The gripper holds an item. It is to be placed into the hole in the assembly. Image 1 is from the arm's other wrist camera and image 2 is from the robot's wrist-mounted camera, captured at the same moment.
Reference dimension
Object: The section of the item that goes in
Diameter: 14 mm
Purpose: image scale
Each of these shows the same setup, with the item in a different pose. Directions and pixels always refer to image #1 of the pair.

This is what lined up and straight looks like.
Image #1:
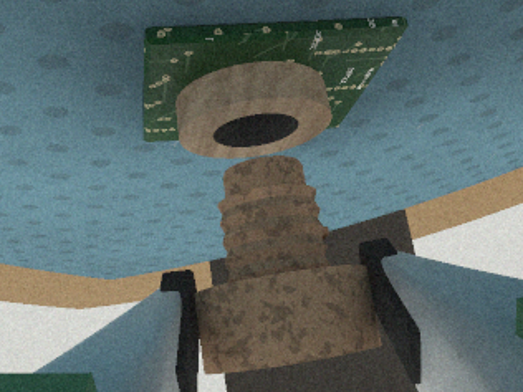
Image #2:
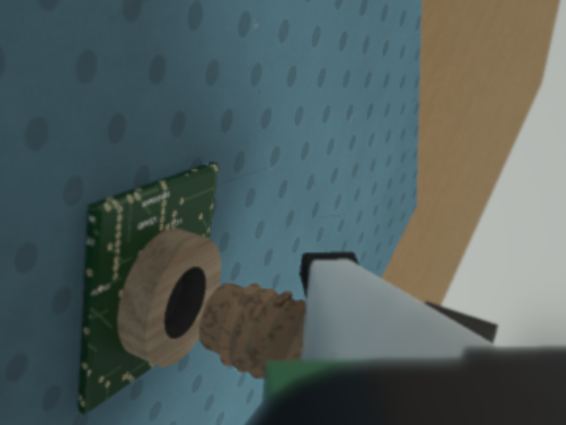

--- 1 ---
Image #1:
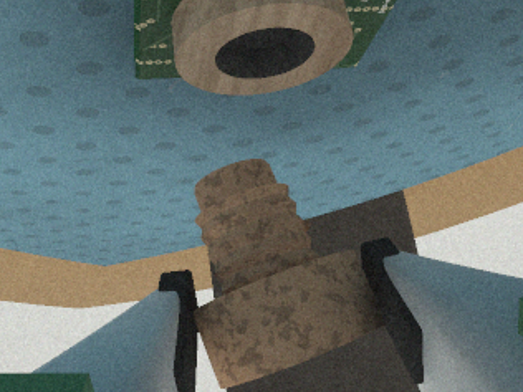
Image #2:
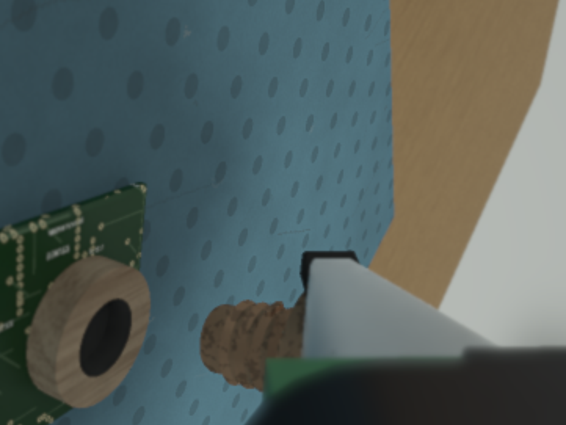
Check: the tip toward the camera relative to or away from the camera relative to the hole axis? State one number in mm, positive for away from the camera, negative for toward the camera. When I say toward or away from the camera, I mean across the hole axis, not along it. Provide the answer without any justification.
19.9
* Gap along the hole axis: 12.1 mm
